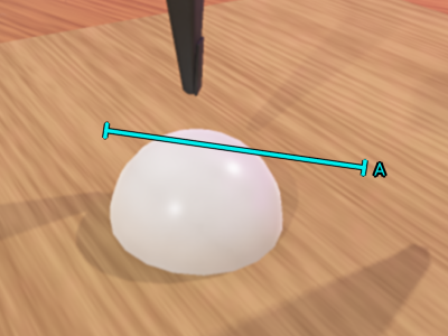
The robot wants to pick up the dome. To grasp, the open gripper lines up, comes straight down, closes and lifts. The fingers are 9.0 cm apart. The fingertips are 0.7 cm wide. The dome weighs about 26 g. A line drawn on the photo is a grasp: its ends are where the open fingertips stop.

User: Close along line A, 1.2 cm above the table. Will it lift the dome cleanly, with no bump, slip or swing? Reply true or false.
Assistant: false
